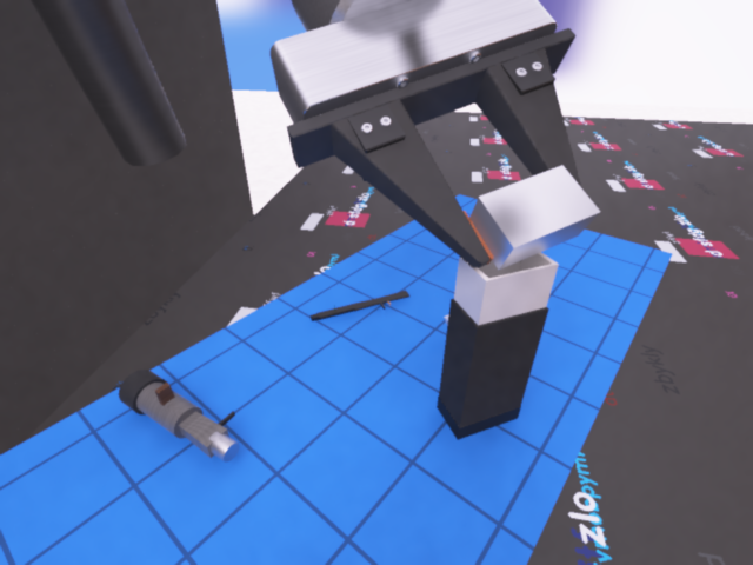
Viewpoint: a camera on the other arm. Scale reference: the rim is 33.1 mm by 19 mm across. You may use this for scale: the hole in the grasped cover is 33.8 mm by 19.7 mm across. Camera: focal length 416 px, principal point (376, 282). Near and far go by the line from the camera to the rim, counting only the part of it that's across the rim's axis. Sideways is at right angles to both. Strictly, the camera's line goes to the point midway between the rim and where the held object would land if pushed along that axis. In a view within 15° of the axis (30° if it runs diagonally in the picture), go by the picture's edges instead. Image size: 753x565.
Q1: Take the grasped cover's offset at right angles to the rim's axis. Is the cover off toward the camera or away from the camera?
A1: away from the camera

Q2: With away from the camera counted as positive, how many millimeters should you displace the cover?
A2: -4.9 mm

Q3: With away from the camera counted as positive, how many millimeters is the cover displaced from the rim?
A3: 4.9 mm

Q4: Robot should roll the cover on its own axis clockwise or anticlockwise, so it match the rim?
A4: clockwise

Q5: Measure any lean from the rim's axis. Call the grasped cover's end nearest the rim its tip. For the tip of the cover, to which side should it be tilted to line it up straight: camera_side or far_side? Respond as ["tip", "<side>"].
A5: ["tip", "camera_side"]

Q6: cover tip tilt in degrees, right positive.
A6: -13

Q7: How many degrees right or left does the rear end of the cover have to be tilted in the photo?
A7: 13° left.

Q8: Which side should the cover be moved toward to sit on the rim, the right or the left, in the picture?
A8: left

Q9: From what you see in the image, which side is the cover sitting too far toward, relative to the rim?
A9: The right

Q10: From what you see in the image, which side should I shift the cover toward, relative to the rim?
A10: The left
